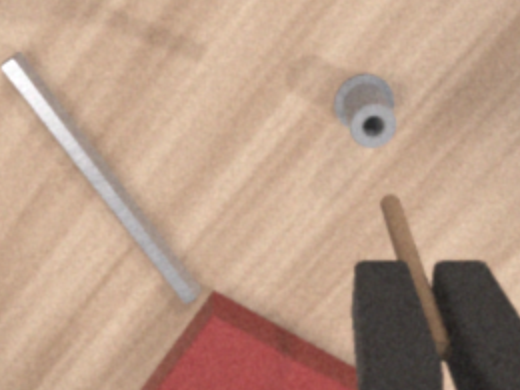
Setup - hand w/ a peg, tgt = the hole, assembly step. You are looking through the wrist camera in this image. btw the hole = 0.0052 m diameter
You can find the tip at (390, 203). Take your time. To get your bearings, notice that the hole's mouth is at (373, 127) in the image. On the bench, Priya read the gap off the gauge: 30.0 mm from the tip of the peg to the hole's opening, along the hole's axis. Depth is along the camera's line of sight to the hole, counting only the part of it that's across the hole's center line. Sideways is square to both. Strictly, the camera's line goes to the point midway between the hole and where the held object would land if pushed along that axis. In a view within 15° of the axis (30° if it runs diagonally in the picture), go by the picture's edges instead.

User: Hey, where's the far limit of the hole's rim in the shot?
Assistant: (376, 136)
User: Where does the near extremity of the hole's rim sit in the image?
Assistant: (369, 117)
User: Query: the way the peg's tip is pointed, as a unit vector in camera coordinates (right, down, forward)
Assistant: [0.00, -0.49, 0.87]
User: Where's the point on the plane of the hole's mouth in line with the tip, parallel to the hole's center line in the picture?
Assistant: (370, 149)
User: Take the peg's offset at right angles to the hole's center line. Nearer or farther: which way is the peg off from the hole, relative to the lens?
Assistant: Farther
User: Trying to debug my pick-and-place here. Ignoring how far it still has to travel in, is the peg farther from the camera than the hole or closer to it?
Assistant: Farther
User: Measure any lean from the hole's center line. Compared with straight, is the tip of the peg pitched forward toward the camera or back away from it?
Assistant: The tip is pitched forward toward the camera.
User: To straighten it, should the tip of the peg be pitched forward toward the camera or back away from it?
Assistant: The tip should be pitched back away from the camera.
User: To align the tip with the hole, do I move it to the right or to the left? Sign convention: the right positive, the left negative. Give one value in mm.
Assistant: +2.4
